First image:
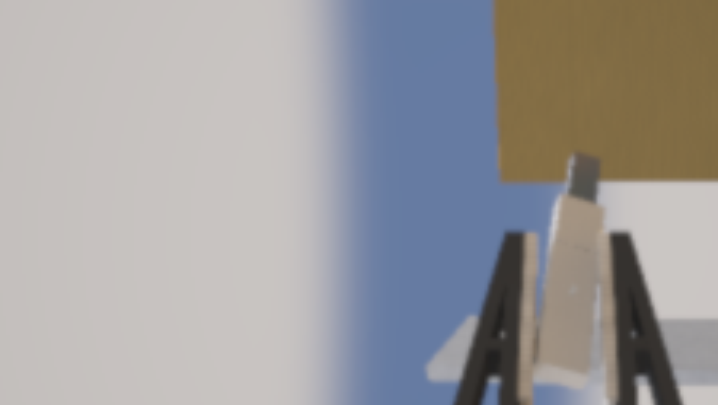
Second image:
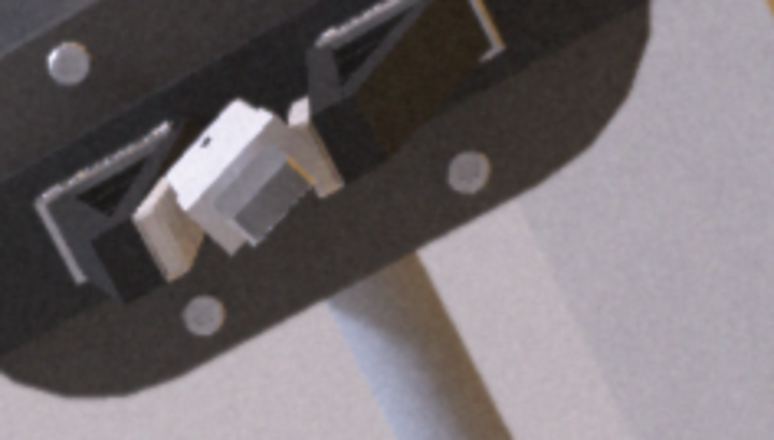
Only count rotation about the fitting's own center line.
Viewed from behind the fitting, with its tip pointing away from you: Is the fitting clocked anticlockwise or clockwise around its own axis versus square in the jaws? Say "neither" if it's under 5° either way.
clockwise

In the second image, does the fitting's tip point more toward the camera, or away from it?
toward

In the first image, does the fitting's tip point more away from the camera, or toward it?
away

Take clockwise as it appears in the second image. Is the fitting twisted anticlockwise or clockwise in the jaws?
anticlockwise
